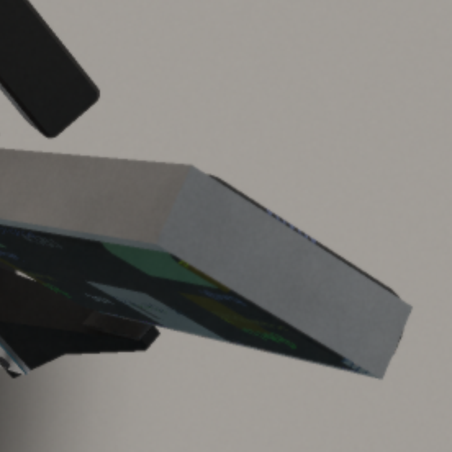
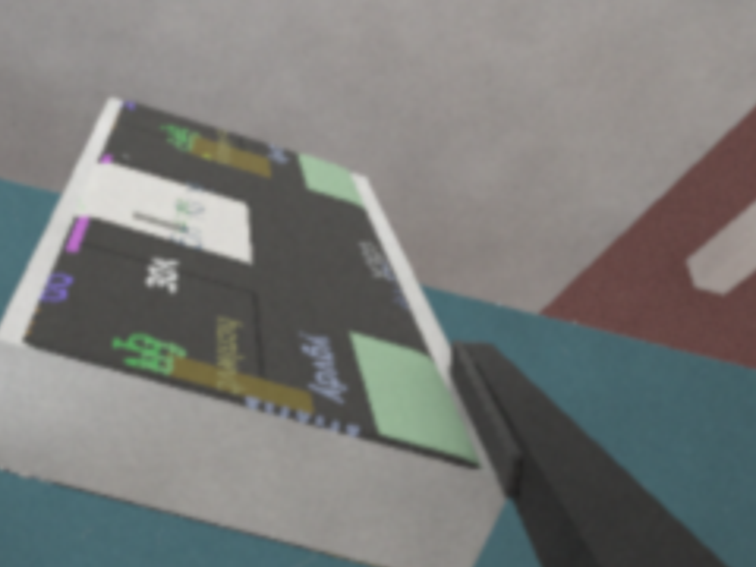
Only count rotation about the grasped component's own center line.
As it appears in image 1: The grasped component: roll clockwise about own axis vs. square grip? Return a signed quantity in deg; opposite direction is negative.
-19
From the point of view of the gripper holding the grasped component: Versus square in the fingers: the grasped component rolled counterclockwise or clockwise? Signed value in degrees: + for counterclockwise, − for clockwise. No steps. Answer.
-19
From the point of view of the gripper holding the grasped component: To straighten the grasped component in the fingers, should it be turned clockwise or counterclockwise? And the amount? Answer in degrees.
19 degrees counterclockwise
